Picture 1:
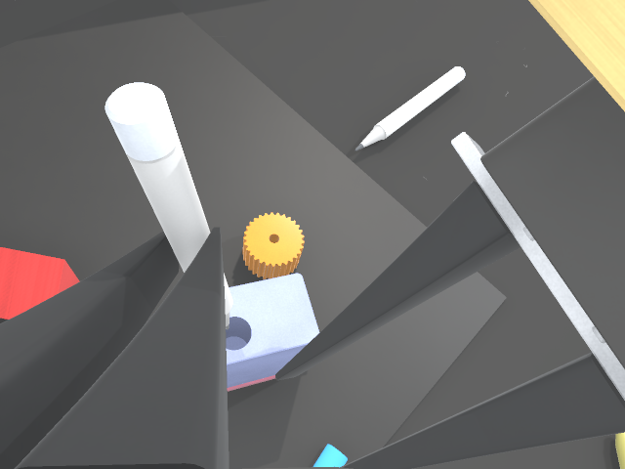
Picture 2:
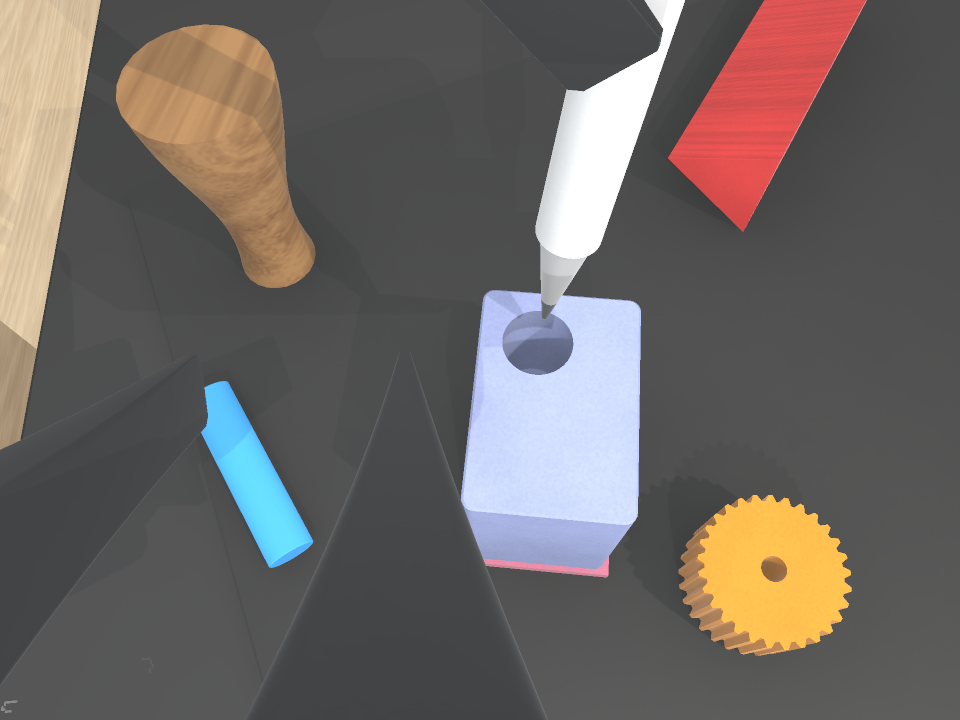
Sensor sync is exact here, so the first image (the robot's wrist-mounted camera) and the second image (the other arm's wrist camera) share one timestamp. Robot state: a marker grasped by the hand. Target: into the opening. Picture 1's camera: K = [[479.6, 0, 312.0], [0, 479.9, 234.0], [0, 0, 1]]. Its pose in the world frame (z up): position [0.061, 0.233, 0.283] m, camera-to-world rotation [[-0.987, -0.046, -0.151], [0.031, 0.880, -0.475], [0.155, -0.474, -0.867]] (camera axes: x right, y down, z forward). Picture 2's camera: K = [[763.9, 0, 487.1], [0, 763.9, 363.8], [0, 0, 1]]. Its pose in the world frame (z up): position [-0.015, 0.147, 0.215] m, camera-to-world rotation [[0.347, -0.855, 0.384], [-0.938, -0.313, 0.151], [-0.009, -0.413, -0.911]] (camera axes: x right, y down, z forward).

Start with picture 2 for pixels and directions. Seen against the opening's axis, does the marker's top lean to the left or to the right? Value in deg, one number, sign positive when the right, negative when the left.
5
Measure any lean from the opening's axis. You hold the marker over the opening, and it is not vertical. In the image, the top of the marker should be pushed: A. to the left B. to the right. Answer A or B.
A
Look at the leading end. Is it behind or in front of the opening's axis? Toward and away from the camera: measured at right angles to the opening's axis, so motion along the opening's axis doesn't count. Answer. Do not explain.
Behind
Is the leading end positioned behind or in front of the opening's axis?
Behind
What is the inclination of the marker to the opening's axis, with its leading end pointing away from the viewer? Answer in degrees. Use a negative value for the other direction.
-8
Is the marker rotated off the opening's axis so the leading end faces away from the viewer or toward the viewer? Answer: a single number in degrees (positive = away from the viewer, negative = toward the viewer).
-8
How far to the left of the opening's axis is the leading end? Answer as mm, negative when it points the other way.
-1
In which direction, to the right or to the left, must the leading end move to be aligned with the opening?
Left
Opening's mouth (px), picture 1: (234, 333)
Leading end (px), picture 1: (227, 328)
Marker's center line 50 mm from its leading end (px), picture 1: (207, 280)
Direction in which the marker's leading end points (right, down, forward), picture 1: [0.00, 0.53, 0.85]
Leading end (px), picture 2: (544, 316)
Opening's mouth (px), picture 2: (537, 342)
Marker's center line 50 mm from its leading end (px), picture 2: (592, 148)
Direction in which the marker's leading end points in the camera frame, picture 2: [-0.10, 0.52, 0.85]
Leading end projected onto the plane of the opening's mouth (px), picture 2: (542, 330)
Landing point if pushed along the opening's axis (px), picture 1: (227, 332)
